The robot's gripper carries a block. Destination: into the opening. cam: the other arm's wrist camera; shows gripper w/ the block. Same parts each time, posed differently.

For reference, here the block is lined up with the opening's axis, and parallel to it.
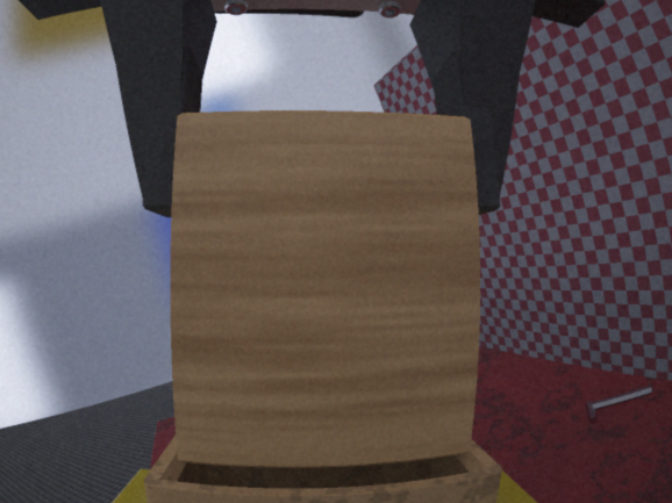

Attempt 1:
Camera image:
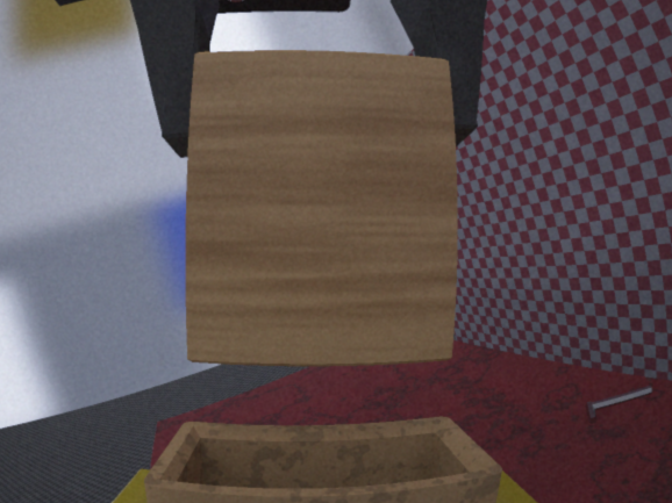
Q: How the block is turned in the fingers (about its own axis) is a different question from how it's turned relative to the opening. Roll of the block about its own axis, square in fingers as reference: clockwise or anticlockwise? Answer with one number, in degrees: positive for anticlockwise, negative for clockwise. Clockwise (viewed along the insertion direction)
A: 0

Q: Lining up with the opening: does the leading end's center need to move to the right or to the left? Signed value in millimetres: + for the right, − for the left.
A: +1

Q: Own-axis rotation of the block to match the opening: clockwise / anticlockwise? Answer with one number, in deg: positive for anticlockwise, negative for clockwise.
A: 0

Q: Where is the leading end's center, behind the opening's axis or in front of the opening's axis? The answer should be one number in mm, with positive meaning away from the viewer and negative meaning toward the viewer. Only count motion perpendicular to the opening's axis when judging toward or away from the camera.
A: +9

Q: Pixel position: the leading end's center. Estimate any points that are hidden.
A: (319, 352)

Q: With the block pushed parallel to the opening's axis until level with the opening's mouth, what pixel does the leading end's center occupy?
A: (318, 432)

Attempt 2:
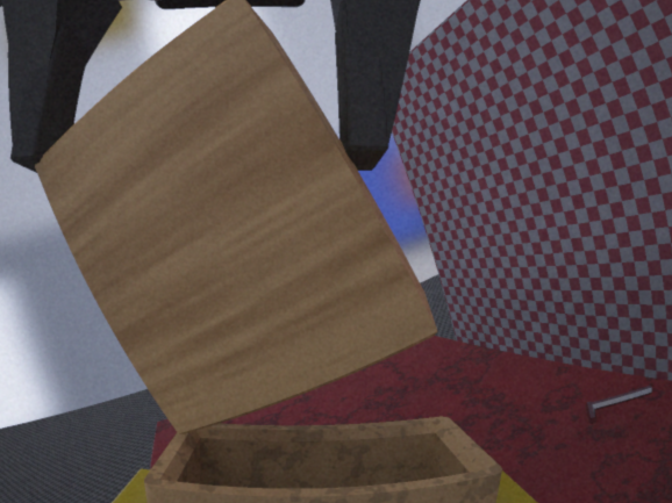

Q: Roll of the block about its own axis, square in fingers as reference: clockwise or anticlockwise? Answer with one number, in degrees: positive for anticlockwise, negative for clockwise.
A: -15

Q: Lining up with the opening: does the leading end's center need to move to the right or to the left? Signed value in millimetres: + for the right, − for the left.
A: +3

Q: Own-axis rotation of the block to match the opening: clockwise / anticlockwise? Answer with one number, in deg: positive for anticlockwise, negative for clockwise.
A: +16

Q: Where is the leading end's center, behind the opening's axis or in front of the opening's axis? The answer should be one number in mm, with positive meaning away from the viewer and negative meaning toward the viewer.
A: 0

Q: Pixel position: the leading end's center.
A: (304, 372)

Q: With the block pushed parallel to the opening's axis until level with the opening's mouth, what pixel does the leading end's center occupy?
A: (303, 453)

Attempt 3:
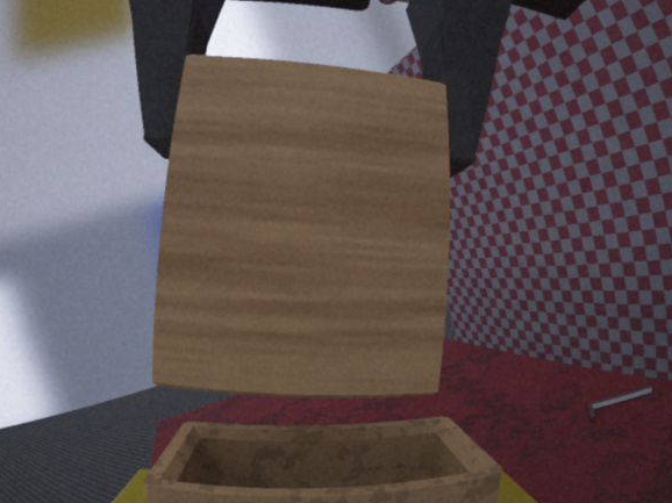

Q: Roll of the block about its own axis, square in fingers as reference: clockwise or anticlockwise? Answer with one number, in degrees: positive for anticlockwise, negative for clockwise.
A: +5

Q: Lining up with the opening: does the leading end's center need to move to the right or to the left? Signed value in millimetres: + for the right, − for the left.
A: +4

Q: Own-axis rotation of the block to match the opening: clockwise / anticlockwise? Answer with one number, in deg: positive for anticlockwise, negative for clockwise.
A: -5

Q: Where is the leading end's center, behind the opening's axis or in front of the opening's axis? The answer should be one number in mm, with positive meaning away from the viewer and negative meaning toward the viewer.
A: +3

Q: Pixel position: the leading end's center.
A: (294, 382)

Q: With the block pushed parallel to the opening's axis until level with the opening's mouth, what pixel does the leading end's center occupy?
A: (294, 446)

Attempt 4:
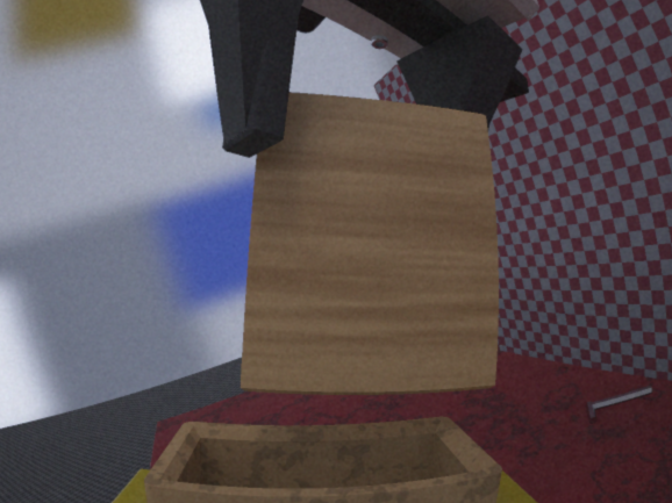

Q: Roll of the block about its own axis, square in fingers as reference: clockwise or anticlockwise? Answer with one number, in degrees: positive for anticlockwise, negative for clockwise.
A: -30

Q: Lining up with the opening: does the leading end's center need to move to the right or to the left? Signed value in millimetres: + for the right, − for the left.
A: -6

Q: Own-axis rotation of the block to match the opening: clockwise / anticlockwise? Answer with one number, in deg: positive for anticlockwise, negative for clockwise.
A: -2

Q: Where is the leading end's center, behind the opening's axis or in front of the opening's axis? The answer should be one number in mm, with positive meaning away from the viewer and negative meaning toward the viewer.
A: +8

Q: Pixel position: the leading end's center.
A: (366, 385)

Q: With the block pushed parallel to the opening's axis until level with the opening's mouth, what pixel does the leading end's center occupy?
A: (364, 433)

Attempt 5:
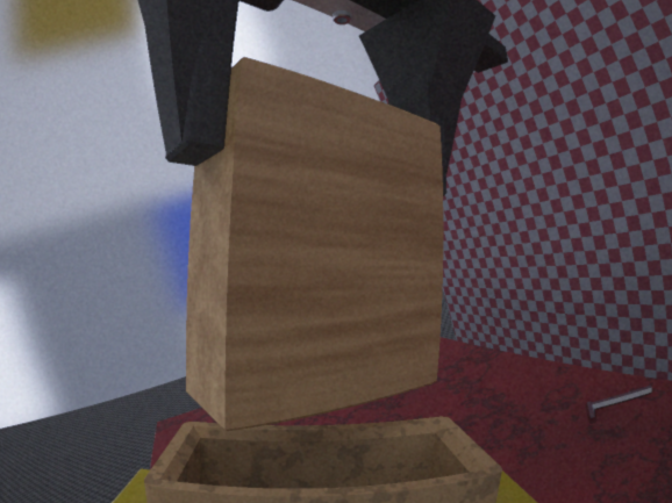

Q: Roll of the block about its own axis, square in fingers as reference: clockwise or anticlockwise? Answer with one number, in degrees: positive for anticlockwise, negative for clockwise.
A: 0

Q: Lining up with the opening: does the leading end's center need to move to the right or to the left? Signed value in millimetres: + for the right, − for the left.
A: 0

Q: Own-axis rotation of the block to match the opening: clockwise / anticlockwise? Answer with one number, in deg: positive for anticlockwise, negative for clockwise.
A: -32

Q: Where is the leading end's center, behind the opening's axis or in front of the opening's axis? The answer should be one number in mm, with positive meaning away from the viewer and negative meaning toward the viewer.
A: +6

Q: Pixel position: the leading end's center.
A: (321, 394)

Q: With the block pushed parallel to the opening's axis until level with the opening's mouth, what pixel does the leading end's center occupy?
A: (320, 438)
